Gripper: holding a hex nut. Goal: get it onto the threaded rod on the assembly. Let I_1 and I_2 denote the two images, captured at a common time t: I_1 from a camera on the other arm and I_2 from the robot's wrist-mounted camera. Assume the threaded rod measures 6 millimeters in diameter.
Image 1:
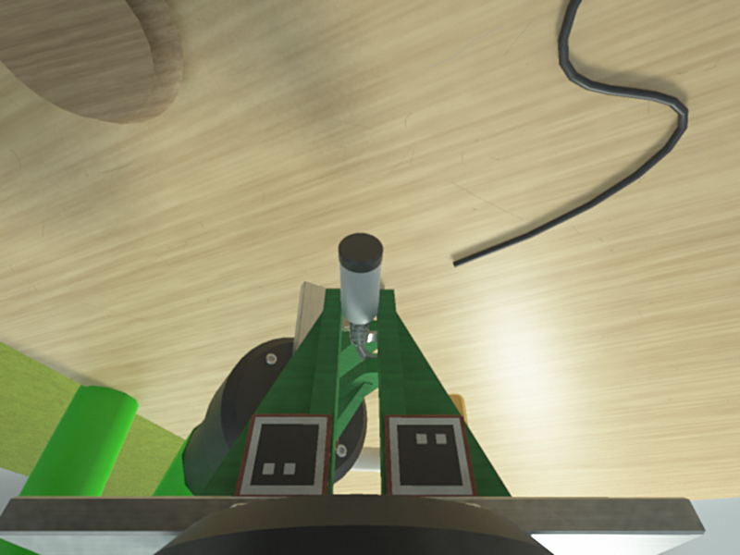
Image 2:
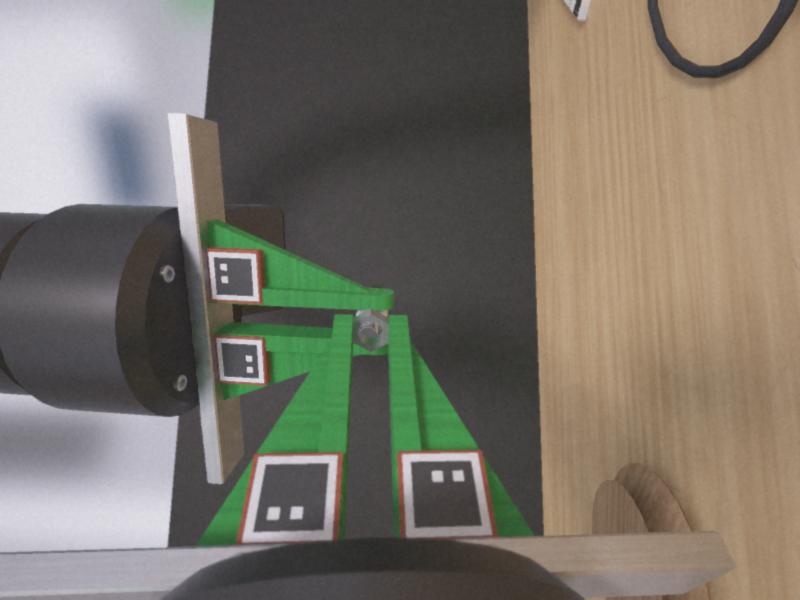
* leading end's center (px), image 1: [373, 343]
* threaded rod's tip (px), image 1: [359, 338]
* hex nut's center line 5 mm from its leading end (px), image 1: [372, 350]
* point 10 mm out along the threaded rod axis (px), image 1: [359, 354]
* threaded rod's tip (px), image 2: [368, 336]
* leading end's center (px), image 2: [370, 326]
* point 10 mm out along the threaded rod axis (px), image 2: [365, 349]
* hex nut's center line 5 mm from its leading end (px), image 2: [370, 333]
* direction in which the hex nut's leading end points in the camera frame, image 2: [-0.06, -0.33, 0.94]
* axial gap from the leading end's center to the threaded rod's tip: 4.6 mm
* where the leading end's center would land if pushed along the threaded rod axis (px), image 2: [371, 321]
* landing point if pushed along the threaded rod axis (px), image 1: [374, 335]

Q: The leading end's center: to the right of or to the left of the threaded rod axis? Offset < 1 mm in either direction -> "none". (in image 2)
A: none

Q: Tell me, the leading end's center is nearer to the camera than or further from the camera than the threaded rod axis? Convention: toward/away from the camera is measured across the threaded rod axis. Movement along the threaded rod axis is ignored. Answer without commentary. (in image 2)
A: nearer

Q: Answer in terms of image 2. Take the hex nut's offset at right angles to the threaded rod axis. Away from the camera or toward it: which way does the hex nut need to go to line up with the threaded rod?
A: away
